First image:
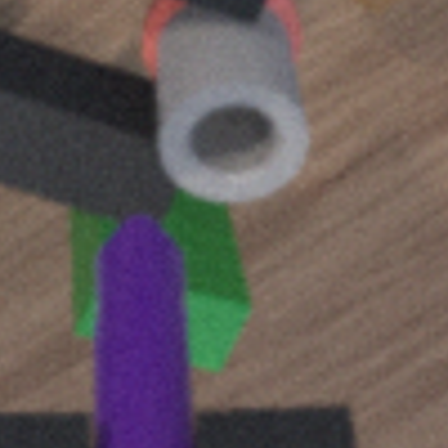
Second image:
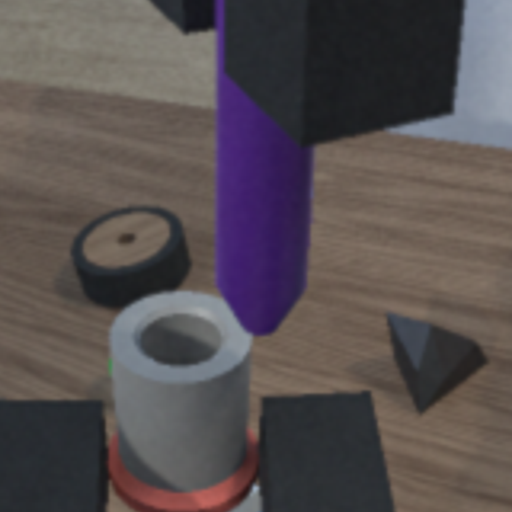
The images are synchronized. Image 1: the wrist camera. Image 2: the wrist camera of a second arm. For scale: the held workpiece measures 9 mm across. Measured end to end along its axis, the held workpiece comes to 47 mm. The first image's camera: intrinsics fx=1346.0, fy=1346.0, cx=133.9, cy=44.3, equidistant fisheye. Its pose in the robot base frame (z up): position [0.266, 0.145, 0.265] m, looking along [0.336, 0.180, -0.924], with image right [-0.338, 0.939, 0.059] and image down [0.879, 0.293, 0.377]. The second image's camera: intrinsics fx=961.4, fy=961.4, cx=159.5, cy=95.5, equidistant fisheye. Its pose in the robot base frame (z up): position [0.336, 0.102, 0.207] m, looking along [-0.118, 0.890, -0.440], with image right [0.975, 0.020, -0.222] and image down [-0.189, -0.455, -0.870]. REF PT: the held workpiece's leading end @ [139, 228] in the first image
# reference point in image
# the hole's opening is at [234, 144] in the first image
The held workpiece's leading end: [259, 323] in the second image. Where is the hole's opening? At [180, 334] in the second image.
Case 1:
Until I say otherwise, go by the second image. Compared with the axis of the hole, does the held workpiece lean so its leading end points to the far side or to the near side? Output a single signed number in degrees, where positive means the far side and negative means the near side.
0
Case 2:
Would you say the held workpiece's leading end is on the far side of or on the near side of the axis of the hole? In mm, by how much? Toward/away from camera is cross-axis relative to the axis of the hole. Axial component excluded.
near side, 7.7 mm
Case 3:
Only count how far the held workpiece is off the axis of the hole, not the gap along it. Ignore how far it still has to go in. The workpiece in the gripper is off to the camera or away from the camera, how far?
To the camera, 7.7 mm.
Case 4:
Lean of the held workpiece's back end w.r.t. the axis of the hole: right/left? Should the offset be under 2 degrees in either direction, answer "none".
none
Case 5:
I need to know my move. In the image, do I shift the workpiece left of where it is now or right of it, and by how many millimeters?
Left of it, 8.4 mm
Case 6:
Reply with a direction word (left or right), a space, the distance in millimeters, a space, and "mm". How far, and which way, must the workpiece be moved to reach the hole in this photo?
left 8.4 mm
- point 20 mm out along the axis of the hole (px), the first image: [248, 270]
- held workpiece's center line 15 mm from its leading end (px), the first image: [141, 330]
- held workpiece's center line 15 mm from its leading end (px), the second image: [264, 198]
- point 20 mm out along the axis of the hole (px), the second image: [177, 183]
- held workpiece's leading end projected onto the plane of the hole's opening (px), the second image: [257, 381]
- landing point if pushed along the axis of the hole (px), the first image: [138, 180]
